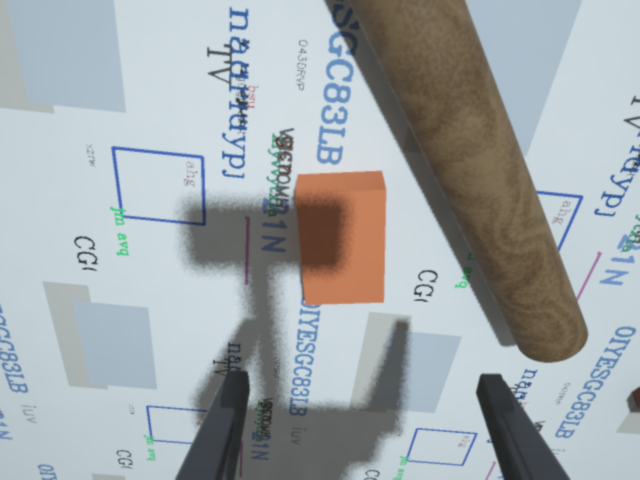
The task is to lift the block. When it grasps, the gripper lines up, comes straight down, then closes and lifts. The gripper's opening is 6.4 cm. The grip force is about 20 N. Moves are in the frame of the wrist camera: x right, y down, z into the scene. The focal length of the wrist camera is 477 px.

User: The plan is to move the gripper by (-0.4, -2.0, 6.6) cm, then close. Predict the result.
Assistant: It's held firmly, and lifts cleanly.
